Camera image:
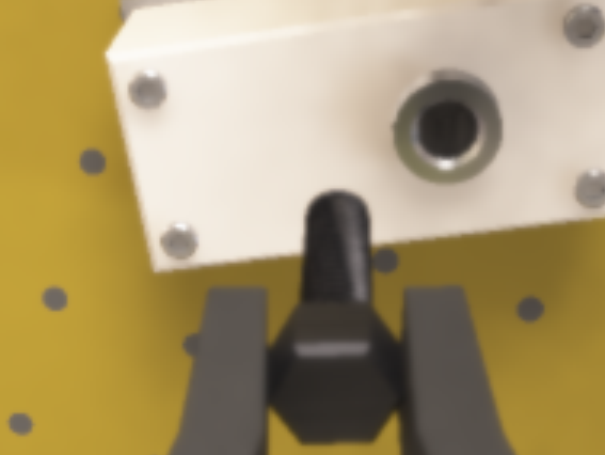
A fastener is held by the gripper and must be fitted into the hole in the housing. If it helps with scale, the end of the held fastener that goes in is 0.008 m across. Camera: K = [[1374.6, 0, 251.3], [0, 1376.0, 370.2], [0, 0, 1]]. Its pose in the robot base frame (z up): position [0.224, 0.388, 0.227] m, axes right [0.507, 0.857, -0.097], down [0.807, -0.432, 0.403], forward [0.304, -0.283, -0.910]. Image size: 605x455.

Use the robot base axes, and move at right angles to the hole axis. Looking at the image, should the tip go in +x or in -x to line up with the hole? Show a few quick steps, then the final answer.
Move right ≈ 14.4 mm, along [0.45, 0.89, -0.01]
Move away from the camera ≈ 3.0 mm, along [0.89, -0.45, -0.08]
x: 14.4 × 0.45 + 3.0 × 0.89 = 9.2 mm
Final answer: +x
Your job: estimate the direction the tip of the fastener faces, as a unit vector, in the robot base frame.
[-0.21, 0.08, -0.98]
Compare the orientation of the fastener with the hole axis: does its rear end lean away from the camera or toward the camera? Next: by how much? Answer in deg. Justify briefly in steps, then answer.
Tip at (337, 216)
30 mm back along its center line: (335, 368)
If it were straight, that would be at (328, 331)
The difference has a component of 38.0 px away from the camera
At about 8.92 px/mm, that's 38.0 / 8.92 = 4.3 mm
Its rear end leans asin(4.3 / 30) = 8° that way, so its tip points toward the camera
Final answer: away, 8 degrees
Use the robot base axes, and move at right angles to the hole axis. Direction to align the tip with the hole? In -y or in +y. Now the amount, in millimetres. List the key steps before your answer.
Move right ≈ 14.4 mm, along [0.45, 0.89, -0.01]
Move away from the camera ≈ 3.0 mm, along [0.89, -0.45, -0.08]
y: 14.4 × 0.89 + 3.0 × -0.45 = 11.5 mm
Final answer: +y, 11.5 mm
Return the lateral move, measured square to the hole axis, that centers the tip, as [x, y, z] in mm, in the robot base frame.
[9.1, 11.5, -0.3]
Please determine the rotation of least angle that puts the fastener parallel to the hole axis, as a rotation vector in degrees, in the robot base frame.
[-3, -8, 0]
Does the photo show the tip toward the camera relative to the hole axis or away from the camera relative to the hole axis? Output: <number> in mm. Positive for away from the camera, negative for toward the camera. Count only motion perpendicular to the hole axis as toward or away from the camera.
-3.0
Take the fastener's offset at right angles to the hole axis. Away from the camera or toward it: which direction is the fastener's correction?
Away from the camera.
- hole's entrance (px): (447, 132)
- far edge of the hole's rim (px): (448, 161)
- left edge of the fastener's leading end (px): (305, 218)
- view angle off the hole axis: 19 degrees
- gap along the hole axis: 37.5 mm
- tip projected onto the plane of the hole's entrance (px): (345, 117)
